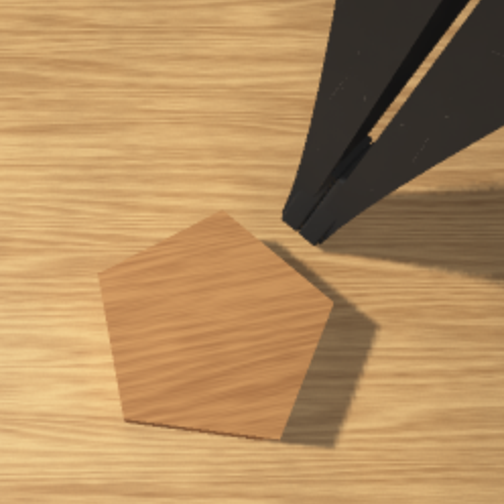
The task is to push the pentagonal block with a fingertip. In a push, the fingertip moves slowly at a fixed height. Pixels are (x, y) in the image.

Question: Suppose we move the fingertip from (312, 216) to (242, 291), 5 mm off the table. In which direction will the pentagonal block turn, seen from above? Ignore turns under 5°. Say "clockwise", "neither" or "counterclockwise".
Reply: neither
